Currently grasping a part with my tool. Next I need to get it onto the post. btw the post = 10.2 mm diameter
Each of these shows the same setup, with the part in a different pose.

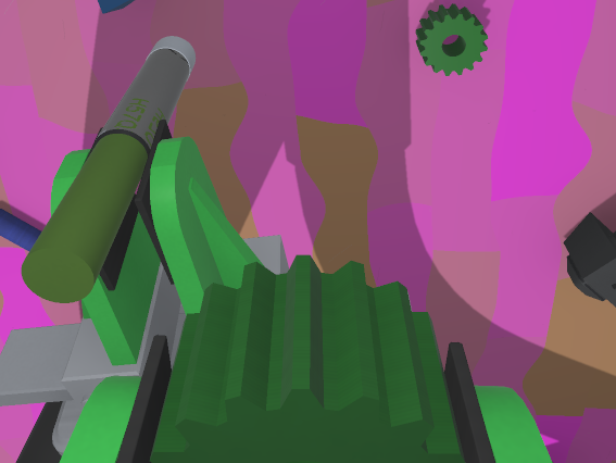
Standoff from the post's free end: 11.2 mm

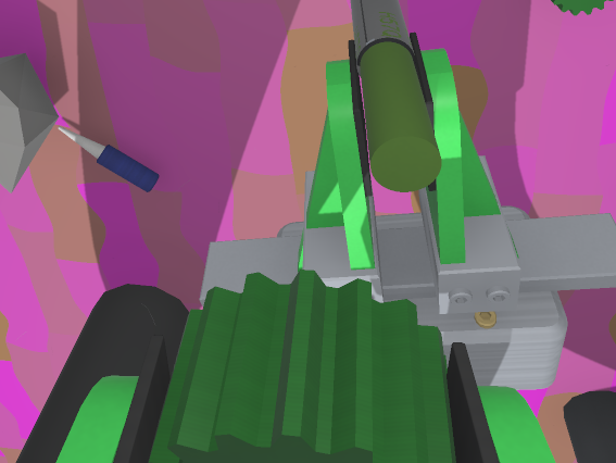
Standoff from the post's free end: 22.1 mm
